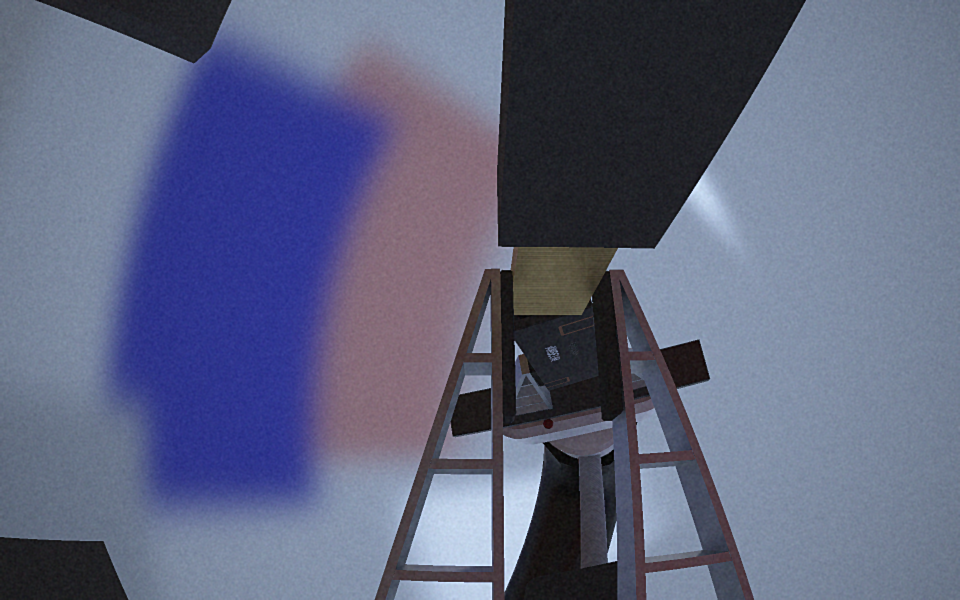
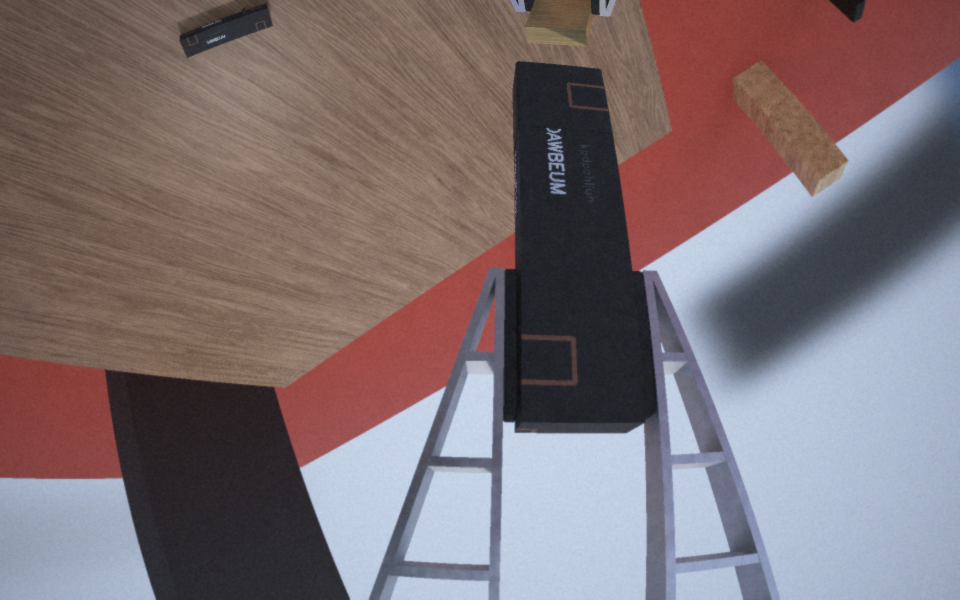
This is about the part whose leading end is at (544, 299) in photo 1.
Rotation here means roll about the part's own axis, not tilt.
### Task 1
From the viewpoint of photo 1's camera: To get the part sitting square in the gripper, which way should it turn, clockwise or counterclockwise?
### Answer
Clockwise

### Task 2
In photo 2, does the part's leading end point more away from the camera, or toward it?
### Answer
Away

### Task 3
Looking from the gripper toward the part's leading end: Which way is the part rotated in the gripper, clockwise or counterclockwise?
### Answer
Clockwise
